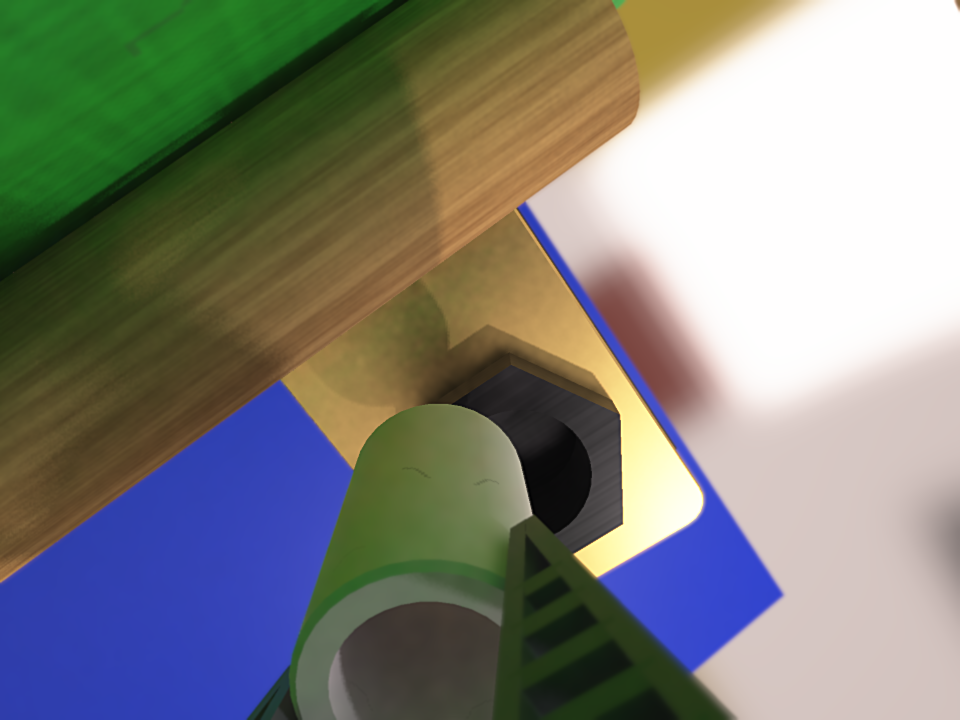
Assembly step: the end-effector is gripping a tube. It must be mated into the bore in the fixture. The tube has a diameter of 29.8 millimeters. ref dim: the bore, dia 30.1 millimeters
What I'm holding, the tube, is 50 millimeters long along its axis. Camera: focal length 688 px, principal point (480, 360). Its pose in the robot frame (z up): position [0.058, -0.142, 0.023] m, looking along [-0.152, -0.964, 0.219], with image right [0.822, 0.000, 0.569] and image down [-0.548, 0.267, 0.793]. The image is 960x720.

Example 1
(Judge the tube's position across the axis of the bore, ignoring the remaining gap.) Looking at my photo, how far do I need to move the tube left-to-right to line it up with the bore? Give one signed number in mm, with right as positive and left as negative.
+15.4 mm
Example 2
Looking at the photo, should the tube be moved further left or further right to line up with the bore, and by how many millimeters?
Further right, 15.4 mm
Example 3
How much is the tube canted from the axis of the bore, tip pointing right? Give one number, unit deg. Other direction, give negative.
-2
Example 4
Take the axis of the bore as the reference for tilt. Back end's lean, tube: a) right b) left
a
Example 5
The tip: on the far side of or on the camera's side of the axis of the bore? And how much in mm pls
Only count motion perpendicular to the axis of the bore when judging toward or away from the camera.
Camera's side, 8.3 mm
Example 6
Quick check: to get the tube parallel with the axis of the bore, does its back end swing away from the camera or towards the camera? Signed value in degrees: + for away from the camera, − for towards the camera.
0
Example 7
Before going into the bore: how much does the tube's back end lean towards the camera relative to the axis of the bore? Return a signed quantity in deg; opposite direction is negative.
0
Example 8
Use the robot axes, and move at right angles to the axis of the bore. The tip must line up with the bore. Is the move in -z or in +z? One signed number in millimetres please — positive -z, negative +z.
-15.6
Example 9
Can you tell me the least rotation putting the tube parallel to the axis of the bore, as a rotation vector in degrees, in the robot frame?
[-1, 0, 2]
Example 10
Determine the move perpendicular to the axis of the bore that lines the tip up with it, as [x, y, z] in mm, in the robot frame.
[8.0, 0.0, 15.6]
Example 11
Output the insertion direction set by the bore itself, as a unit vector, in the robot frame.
[0.00, -1.00, 0.00]
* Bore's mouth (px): (519, 478)
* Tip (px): (438, 483)
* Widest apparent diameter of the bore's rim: 145 px
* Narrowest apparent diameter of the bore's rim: 132 px
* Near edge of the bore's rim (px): (519, 410)
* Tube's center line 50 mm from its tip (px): (428, 687)
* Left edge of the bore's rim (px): (446, 479)
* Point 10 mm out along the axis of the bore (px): (522, 500)
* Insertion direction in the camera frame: [0.00, -0.27, 0.96]
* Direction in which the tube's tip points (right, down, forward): [-0.04, -0.26, 0.96]
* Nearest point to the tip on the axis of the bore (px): (525, 525)
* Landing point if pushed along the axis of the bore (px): (444, 441)
